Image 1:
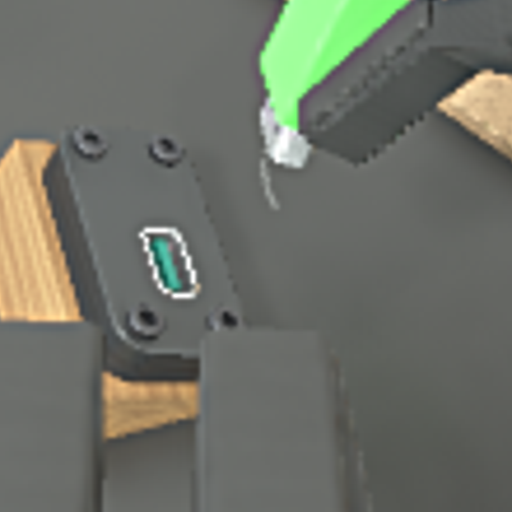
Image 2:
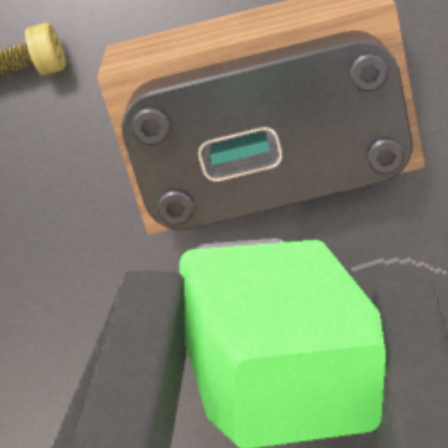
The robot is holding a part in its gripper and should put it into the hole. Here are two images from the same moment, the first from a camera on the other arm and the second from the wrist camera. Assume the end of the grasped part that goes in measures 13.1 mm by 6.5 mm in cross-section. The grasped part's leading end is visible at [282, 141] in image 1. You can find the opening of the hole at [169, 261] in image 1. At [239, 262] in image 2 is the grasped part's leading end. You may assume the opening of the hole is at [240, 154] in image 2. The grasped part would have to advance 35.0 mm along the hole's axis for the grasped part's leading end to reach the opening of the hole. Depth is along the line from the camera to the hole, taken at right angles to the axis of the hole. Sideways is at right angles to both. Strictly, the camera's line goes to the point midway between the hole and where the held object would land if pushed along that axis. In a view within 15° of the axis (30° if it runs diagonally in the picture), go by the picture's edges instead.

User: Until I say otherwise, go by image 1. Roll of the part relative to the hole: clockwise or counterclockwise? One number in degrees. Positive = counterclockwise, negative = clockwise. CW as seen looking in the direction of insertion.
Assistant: -15

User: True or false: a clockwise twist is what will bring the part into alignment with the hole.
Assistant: False

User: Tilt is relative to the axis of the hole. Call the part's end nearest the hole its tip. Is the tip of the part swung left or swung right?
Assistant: It's swung right.

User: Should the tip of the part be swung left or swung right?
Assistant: It should be swung left.

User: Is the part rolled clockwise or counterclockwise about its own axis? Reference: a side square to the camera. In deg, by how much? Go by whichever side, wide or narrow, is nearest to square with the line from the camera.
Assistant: counterclockwise, 24 deg

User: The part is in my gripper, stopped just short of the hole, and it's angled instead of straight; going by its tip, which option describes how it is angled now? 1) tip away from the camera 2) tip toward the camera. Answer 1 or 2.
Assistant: 2

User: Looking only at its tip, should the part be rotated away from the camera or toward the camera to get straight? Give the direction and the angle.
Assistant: Away from the camera, 8°

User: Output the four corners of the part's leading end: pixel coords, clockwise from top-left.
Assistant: [257, 112], [294, 122], [307, 170], [270, 161]

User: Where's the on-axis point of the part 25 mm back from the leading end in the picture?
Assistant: [346, 14]

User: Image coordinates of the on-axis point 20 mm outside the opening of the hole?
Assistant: [221, 189]

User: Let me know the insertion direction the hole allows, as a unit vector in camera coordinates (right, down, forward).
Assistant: [-0.41, 0.65, 0.63]

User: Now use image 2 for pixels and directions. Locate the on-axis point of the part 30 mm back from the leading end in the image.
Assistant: [300, 377]

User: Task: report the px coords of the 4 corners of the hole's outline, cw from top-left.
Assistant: [198, 145], [272, 127], [281, 163], [208, 181]

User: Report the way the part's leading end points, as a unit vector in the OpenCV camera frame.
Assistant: [-0.24, -0.29, 0.93]

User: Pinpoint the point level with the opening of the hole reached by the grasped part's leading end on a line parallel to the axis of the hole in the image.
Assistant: [234, 172]

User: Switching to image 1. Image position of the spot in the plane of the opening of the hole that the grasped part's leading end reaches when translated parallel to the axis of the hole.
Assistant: [187, 270]

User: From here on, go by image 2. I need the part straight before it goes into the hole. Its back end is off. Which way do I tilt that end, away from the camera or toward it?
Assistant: Away from the camera.

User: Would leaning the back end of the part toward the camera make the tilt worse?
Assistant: Yes

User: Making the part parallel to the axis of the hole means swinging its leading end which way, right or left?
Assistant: right
